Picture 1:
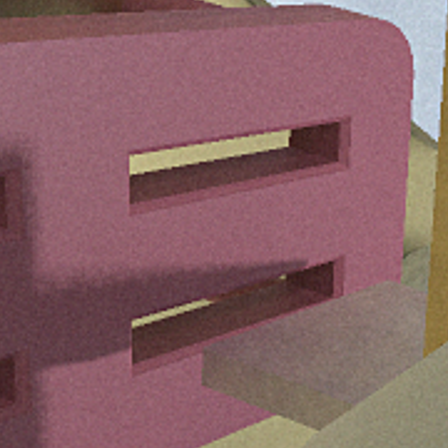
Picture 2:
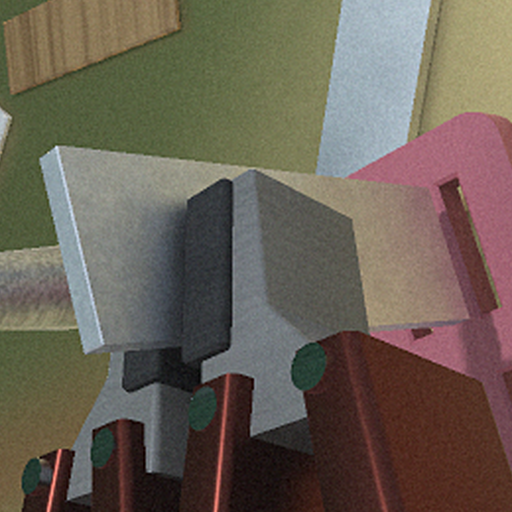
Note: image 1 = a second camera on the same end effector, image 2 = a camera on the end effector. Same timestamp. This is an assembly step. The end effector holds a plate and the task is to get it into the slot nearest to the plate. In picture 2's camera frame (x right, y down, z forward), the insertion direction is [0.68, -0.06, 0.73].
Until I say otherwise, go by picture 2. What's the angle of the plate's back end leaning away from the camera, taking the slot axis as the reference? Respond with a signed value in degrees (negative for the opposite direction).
-1

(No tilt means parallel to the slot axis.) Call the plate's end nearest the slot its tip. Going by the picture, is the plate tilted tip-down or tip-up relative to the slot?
tip-down

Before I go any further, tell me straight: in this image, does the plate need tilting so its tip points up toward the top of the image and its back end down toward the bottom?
Yes

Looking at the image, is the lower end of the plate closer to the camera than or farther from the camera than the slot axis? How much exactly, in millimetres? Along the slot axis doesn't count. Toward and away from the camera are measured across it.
farther, 0.5 mm

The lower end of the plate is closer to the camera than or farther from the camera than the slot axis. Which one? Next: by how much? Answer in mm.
farther, 0.5 mm
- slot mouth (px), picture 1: (247, 310)
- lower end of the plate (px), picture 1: (301, 327)
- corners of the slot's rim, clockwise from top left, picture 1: (137, 323), (339, 262), (338, 299), (138, 367)
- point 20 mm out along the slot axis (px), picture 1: (427, 375)
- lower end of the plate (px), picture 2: (440, 256)
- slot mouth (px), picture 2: (467, 245)
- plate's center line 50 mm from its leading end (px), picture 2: (226, 251)
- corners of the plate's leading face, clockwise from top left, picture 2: (412, 195), (429, 187), (470, 318), (452, 325)
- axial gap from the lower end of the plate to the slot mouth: 7.4 mm
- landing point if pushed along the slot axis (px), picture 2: (465, 254)
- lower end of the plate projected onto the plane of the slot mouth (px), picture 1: (236, 303)

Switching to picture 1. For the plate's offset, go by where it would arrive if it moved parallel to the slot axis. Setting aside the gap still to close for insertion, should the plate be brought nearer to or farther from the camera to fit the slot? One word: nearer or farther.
farther

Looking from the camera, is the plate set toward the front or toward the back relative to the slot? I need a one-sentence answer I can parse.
It is set toward the front.
